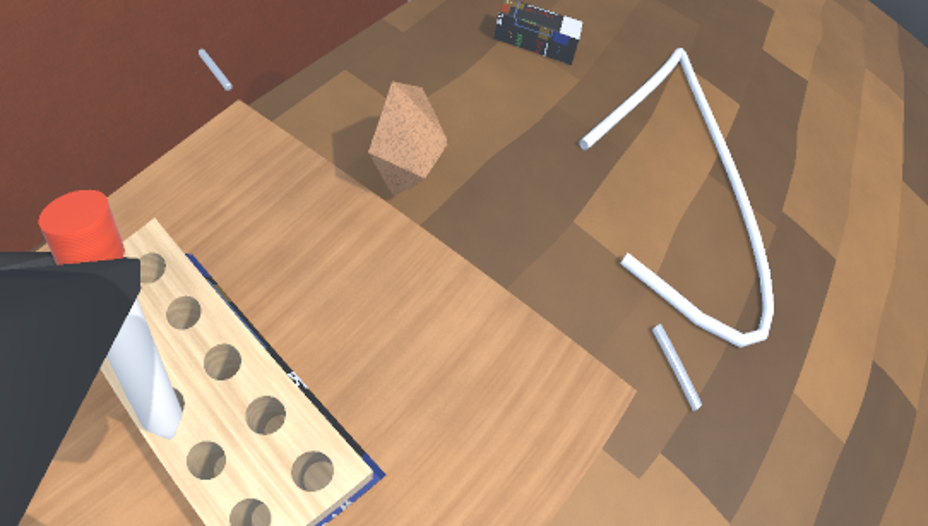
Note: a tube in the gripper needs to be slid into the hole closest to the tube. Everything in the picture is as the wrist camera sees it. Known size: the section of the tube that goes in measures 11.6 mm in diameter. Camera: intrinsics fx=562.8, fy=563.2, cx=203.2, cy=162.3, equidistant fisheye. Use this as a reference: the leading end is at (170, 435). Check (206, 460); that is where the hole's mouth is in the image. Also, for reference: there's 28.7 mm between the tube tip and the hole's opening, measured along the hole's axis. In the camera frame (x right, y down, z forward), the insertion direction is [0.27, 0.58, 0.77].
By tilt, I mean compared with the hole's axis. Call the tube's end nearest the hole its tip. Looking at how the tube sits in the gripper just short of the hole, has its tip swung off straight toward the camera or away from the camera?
Its tip has swung 6° toward the camera.

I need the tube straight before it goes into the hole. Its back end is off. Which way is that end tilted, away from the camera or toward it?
Away from the camera.

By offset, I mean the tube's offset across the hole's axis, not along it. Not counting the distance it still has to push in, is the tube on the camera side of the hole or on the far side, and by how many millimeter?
On the far side, 4.0 mm.

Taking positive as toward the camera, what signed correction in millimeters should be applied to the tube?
+4.0 mm

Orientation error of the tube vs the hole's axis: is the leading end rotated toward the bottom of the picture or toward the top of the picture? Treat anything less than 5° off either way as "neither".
down

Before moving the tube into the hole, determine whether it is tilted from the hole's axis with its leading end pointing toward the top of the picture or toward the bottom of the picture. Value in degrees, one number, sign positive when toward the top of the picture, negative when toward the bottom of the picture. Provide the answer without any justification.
-21

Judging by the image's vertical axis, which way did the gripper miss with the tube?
Up

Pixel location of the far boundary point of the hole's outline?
(188, 452)

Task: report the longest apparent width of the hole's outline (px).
40

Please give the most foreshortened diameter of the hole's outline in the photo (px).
38

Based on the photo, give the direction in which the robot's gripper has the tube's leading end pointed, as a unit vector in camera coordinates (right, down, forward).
[0.19, 0.84, 0.51]

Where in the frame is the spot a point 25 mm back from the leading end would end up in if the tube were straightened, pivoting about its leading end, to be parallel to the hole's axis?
(136, 418)

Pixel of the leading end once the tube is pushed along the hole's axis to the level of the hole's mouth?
(198, 448)

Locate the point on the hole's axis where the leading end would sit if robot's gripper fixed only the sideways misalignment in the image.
(178, 449)
